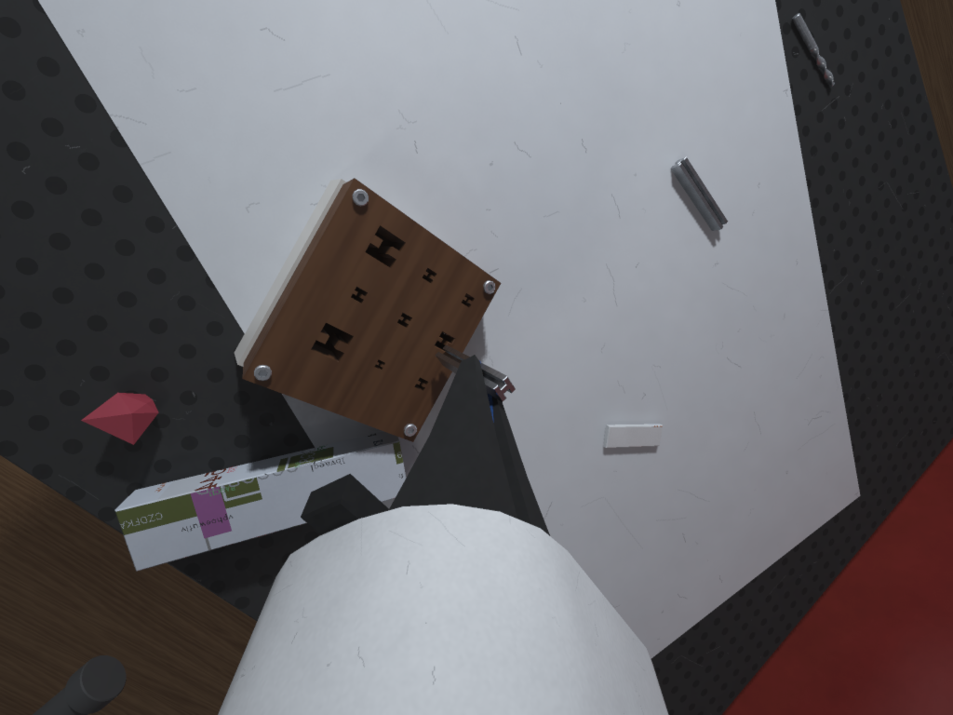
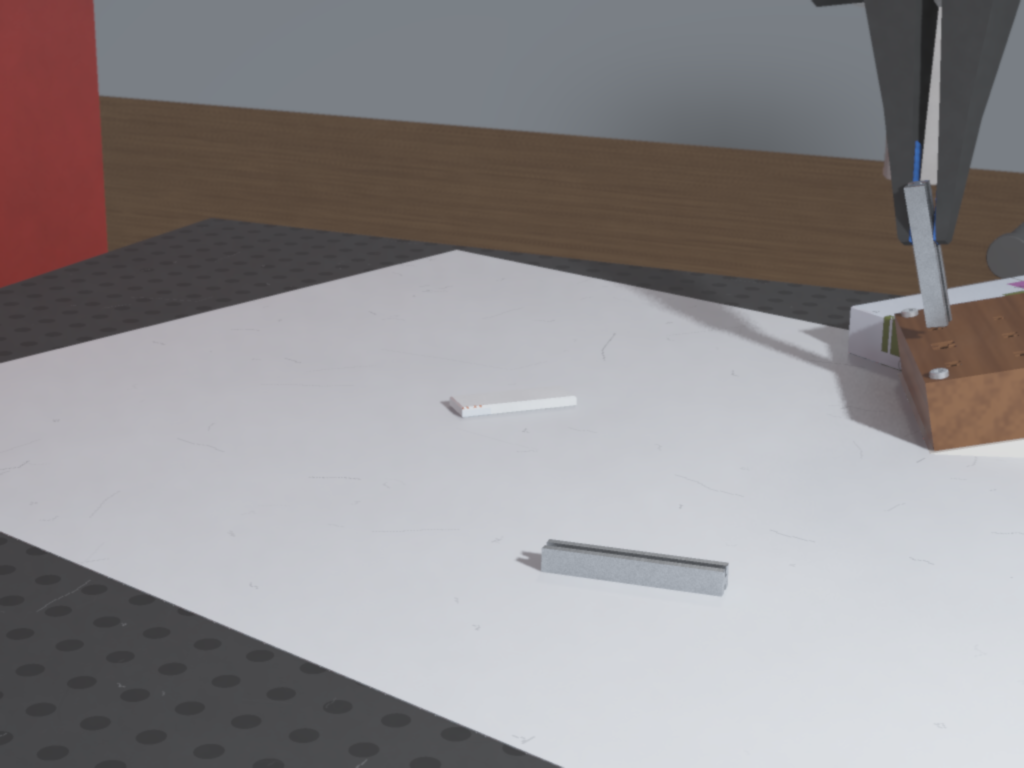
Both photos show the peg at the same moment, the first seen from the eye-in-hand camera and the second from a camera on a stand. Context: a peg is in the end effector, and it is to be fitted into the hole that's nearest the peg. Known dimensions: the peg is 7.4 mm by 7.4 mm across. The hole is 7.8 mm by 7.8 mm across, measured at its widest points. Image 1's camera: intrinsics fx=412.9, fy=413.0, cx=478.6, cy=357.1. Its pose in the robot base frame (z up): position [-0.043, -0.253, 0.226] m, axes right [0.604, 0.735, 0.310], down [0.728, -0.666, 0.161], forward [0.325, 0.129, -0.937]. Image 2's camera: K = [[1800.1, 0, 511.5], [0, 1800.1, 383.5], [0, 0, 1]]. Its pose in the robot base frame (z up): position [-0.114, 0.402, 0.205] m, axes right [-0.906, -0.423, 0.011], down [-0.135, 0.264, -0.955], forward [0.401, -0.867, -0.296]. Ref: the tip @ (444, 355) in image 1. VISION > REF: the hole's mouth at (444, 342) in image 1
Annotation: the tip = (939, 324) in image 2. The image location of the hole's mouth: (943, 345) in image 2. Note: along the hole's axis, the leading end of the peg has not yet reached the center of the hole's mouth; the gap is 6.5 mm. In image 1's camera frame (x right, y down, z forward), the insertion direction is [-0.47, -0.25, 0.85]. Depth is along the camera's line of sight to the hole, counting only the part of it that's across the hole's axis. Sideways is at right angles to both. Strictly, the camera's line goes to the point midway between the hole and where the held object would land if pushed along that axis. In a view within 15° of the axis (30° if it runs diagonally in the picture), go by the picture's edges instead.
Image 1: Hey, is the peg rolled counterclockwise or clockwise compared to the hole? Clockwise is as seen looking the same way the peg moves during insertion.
Clockwise
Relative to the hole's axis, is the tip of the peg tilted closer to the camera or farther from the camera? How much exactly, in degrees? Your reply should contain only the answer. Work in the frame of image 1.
2° closer
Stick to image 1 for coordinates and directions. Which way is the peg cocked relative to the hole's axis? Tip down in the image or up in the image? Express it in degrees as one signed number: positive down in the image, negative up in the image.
1
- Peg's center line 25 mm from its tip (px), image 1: (469, 369)
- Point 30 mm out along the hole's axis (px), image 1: (472, 357)
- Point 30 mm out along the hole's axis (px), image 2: (933, 265)
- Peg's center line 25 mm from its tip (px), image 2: (929, 258)
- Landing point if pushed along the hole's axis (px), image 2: (941, 341)
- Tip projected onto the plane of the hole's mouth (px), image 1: (439, 352)
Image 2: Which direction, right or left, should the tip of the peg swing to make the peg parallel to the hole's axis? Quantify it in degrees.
2° left
